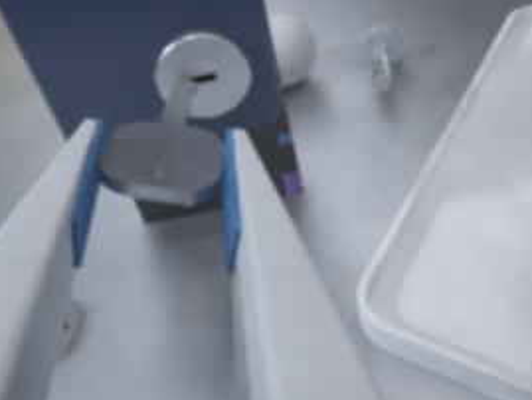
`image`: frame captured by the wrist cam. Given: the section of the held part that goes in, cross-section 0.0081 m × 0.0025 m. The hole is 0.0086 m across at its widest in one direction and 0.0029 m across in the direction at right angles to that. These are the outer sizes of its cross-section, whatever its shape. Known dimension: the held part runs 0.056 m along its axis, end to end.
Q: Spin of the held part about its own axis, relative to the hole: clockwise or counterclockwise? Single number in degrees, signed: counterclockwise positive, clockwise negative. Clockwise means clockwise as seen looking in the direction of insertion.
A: -20

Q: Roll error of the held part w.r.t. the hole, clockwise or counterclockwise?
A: clockwise

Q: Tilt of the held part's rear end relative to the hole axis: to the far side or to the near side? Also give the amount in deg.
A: 6 degrees to the near side

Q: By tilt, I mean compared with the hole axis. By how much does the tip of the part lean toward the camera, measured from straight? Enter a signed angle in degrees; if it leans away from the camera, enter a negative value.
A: -6°

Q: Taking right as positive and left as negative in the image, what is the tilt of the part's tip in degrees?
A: 7°

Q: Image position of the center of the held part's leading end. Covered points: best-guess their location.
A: (188, 84)

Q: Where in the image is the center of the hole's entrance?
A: (203, 78)

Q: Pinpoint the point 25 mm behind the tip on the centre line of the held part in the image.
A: (175, 123)

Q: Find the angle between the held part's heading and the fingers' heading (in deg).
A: 9

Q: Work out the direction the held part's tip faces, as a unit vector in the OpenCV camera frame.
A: [0.09, -0.48, 0.87]

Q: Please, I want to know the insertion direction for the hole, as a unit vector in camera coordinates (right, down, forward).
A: [-0.03, -0.57, 0.82]

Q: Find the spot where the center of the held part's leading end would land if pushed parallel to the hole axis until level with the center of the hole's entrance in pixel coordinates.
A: (188, 81)

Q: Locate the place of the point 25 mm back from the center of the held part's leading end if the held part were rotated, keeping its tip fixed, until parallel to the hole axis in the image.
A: (187, 131)
